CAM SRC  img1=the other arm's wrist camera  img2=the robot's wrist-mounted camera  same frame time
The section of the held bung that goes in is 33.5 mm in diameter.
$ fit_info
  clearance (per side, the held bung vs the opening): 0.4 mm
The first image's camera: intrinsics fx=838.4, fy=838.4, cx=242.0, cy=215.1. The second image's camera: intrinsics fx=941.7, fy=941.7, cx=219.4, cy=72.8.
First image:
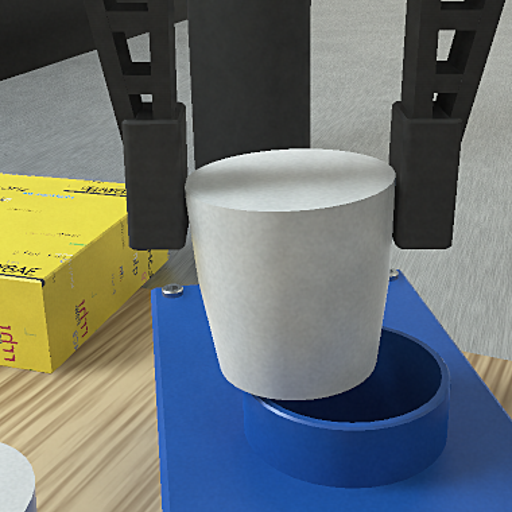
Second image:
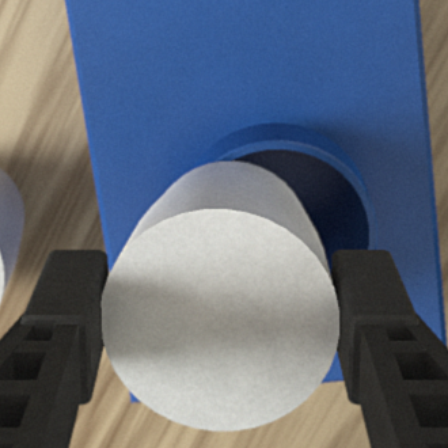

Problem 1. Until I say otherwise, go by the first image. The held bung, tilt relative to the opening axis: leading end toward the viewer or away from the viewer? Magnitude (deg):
Toward, 1°
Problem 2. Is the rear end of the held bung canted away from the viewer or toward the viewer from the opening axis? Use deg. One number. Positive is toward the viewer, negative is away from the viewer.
-1
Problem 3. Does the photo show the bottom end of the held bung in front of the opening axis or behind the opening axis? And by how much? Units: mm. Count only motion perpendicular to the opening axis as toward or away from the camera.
0 mm
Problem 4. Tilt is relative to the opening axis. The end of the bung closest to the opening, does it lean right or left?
It leans right.
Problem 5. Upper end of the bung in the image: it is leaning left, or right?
left
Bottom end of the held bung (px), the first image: (297, 358)
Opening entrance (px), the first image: (345, 368)
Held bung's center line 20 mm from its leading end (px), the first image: (292, 256)
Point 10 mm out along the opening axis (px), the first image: (346, 318)
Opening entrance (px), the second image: (276, 237)
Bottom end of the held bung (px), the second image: (230, 235)
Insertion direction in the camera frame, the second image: [0.02, -0.22, 0.97]
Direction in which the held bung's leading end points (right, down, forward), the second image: [0.06, -0.21, 0.98]
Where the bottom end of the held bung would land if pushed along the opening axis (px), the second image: (230, 231)
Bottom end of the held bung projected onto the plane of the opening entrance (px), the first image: (297, 366)
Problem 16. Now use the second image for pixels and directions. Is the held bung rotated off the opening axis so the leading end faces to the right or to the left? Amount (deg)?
Right, 2°
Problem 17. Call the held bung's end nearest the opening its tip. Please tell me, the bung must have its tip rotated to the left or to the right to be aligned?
To the left.
